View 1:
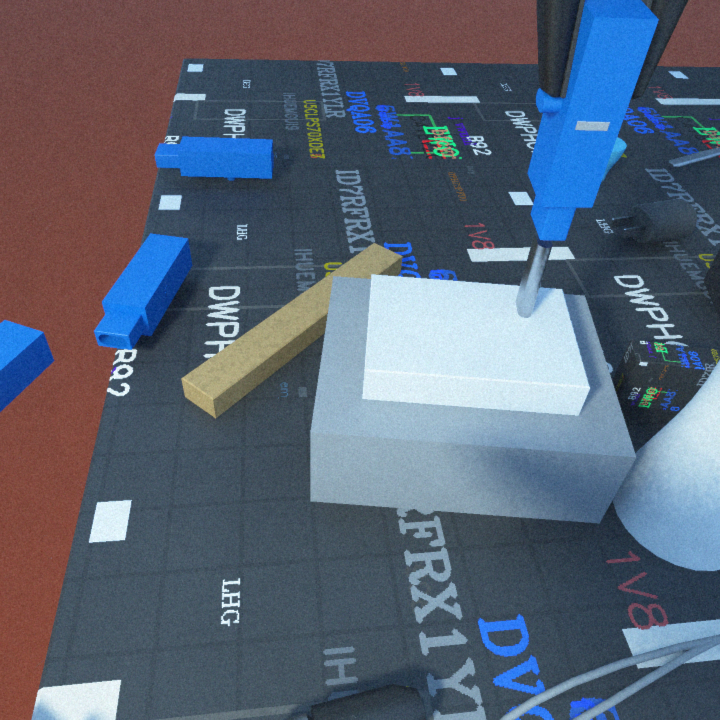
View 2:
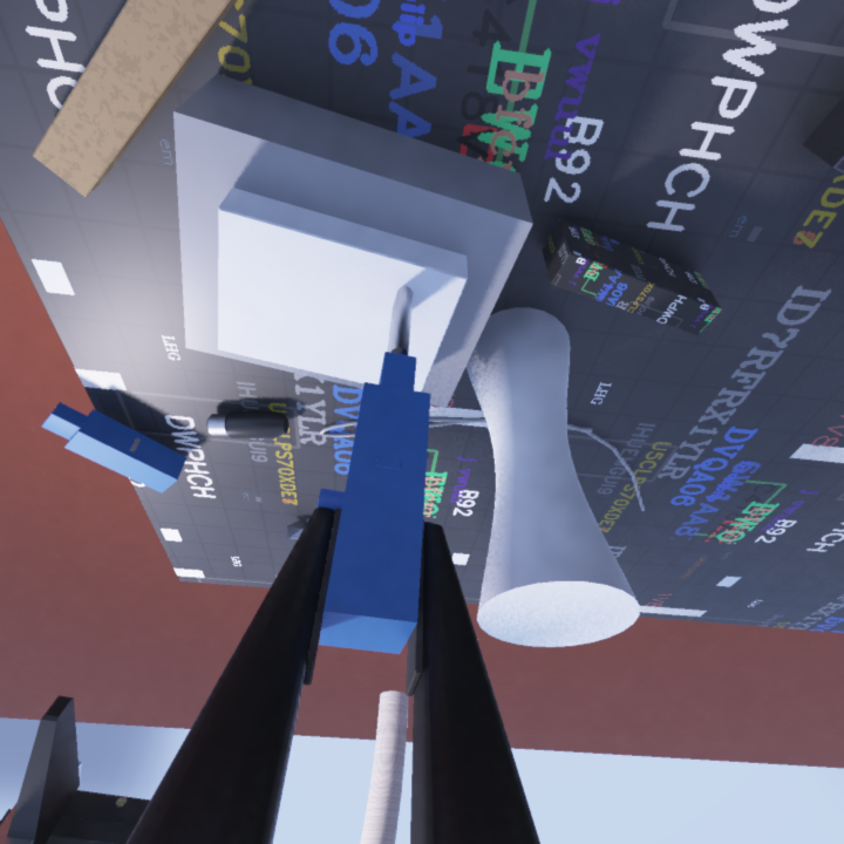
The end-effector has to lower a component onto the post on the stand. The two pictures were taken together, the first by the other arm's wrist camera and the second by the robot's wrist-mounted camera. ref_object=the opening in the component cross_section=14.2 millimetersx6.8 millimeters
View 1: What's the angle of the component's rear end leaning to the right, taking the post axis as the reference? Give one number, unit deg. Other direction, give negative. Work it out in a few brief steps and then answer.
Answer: Leading end at (547, 227)
50 mm back along its center line: (586, 99)
If it were straight, that would be at (585, 95)
The difference has a component of 1.5 px to the right
At about 3.16 px/mm, that's 1.5 / 3.16 = 0.5 mm
Its rear end leans asin(0.5 / 50) = 1° that way, so its leading end points to the left
Final answer: 1
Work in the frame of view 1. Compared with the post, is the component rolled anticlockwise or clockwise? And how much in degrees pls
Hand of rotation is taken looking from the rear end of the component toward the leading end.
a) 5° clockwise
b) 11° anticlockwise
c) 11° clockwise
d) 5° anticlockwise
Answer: d
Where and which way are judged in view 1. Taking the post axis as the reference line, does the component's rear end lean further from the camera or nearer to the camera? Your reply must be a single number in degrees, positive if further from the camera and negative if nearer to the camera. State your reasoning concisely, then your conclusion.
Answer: Leading end at (547, 227)
50 mm back along its center line: (586, 99)
If it were straight, that would be at (585, 95)
The difference has a component of 3.4 px nearer to the camera
At about 1.13 px/mm, that's 3.4 / 1.13 = 3.0 mm
Its rear end leans asin(3.0 / 50) = 3° that way, so its leading end points further from the camera
Final answer: -3
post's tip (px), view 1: (543, 238)
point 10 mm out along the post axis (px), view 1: (550, 215)
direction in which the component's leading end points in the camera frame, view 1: [-0.05, 0.68, 0.73]
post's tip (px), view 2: (396, 363)
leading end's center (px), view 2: (396, 373)
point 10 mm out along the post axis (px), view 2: (394, 385)
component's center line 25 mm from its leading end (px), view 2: (388, 436)
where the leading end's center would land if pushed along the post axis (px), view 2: (397, 363)
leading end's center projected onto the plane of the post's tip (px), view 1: (544, 238)
